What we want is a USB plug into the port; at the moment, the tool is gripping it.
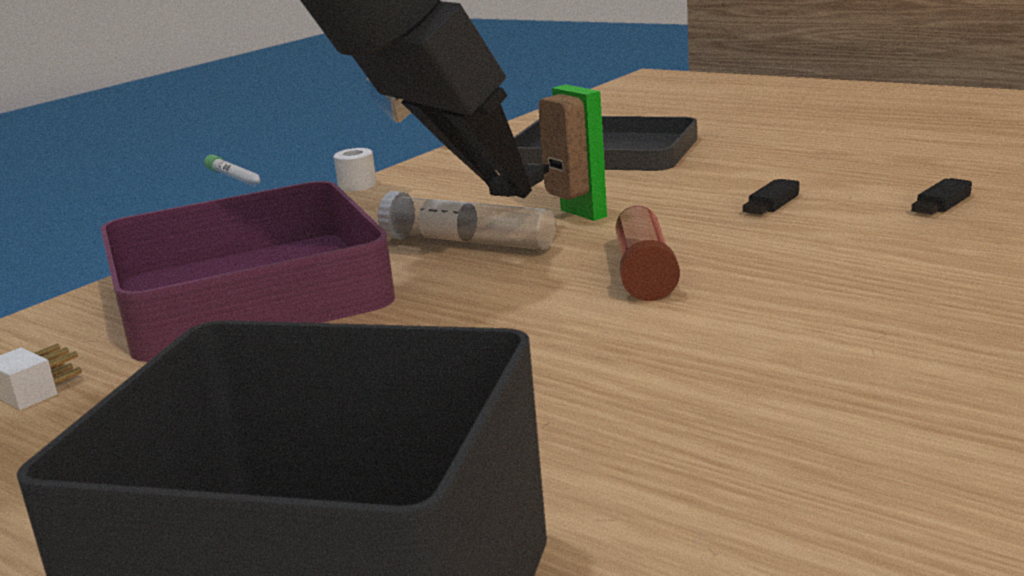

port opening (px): (555, 164)
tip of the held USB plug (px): (539, 167)
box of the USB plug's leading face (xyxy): [530, 162, 549, 171]
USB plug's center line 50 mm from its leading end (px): (500, 189)
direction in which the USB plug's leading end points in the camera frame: [0.45, -0.33, 0.83]
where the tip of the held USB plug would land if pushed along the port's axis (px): (553, 163)
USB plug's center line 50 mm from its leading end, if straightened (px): (468, 187)
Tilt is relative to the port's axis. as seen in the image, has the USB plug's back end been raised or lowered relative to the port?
it's been lowered.
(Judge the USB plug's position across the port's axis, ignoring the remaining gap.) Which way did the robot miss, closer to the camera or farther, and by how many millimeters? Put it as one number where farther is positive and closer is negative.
+1.8 mm
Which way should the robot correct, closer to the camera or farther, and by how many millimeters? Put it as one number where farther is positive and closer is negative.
-1.8 mm
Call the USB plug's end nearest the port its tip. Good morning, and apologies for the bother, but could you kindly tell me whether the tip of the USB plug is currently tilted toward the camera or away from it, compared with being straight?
Away
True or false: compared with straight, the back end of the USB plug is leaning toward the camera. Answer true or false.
true
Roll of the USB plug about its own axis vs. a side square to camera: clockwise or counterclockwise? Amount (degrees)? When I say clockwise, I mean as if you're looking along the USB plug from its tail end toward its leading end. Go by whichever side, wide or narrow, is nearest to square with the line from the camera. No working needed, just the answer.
clockwise, 30°
